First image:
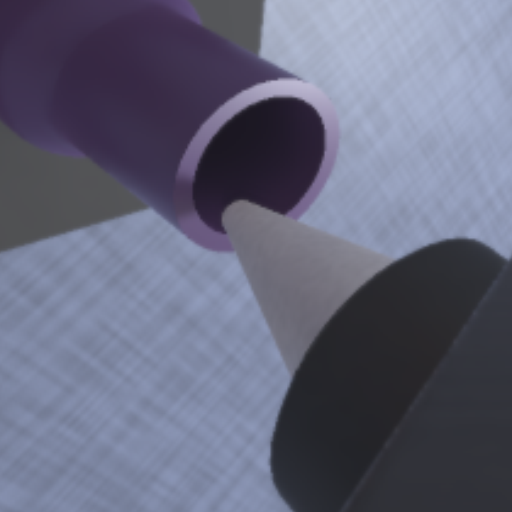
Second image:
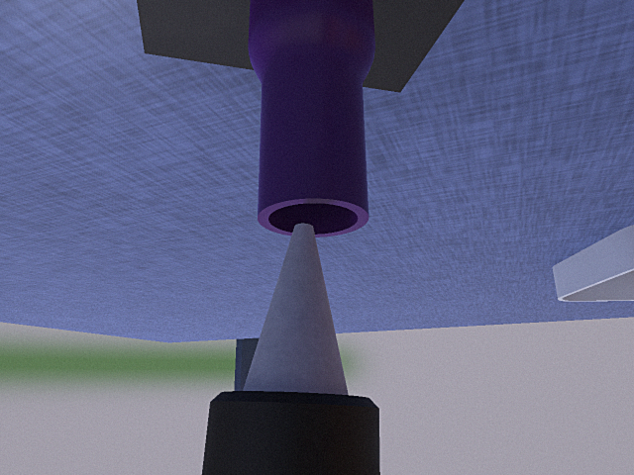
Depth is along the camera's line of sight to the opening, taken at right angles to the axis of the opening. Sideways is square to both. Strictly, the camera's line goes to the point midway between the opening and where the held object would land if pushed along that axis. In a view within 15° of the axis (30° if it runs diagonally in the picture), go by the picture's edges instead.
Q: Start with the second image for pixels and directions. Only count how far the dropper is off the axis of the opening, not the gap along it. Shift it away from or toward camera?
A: Away
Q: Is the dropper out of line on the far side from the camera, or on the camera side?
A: On the camera side, 4.1 mm.
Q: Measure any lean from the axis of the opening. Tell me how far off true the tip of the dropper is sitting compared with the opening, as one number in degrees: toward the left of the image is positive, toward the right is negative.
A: -3°
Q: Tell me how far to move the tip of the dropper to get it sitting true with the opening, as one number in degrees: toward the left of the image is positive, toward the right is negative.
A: 3°
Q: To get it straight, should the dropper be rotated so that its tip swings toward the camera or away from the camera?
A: Toward the camera
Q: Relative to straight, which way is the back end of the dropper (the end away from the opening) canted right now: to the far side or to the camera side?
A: Camera side
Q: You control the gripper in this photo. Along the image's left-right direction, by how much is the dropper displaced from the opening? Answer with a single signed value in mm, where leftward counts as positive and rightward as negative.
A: +1.2 mm
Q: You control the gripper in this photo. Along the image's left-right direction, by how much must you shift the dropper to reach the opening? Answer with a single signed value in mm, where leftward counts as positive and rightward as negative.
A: -1.2 mm
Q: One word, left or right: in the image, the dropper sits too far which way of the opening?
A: left
